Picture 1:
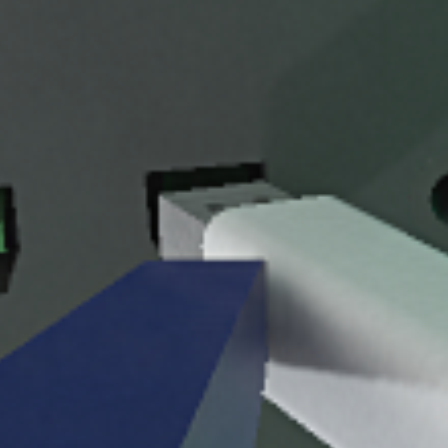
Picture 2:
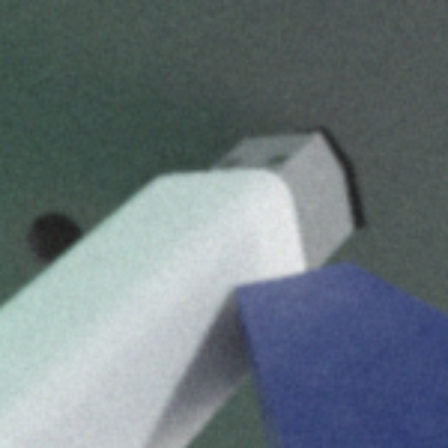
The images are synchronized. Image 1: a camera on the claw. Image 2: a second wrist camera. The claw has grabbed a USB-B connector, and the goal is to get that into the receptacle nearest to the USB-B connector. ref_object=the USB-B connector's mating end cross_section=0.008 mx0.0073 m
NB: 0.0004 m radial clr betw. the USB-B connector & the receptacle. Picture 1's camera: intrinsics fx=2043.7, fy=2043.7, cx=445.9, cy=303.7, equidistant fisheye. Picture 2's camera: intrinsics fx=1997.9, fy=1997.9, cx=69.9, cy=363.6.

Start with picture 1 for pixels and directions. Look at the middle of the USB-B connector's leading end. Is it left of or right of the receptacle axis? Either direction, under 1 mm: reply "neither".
neither
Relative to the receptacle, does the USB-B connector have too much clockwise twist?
Yes.
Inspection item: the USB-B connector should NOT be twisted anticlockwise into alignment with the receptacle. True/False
False
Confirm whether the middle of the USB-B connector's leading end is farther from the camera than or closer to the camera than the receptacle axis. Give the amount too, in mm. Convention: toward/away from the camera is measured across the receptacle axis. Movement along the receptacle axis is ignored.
Farther, 1 mm
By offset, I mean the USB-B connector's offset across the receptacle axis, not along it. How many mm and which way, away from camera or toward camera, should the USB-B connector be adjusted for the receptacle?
1 mm toward the camera.
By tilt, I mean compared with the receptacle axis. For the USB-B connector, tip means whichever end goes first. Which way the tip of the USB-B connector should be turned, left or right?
It should be turned to the right.
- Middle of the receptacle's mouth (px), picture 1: (209, 220)
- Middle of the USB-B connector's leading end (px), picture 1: (211, 236)
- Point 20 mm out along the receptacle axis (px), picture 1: (221, 308)
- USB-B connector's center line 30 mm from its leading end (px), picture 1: (395, 353)
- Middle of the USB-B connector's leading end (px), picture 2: (292, 183)
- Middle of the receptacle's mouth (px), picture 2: (296, 188)
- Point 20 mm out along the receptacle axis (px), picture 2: (284, 277)
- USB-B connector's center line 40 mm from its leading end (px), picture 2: (37, 431)
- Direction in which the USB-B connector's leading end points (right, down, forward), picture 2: [0.44, -0.41, 0.80]
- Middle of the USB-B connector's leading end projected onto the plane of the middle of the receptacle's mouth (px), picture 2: (293, 178)
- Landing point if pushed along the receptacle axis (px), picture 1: (211, 231)
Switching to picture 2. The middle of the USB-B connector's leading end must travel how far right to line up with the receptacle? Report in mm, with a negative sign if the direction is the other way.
0
